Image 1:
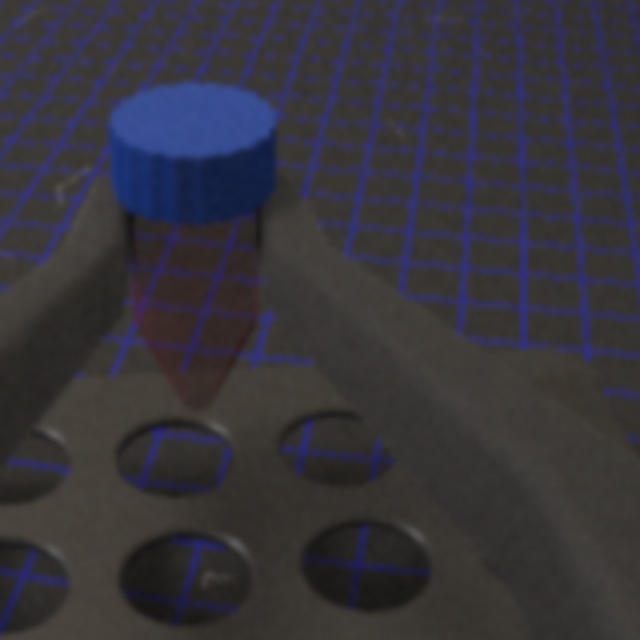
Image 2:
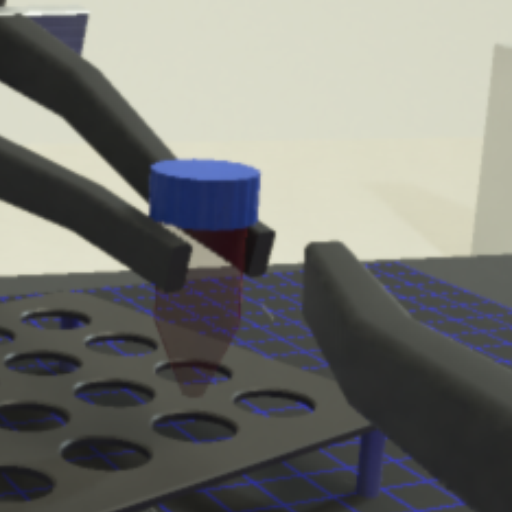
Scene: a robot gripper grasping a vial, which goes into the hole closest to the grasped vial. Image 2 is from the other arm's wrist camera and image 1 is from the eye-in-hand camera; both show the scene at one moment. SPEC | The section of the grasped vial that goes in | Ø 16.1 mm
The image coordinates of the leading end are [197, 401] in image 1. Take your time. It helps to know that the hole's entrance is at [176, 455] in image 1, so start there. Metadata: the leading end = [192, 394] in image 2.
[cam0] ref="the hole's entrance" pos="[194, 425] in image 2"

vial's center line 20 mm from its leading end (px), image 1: [195, 281]
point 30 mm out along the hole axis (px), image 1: [169, 277]
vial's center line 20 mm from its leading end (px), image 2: [198, 293]
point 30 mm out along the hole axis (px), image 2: [203, 276]
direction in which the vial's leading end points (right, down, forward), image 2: [-0.03, 0.96, 0.27]
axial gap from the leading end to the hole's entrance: 7.8 mm
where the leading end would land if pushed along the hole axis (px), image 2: [190, 432]
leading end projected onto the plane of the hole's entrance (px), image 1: [198, 443]

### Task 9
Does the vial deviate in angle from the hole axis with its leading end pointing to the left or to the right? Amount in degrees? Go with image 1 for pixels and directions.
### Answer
0 deg

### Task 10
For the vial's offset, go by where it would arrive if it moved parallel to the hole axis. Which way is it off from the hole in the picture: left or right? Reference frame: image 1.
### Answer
Right

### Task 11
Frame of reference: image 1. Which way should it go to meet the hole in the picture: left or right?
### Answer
Left
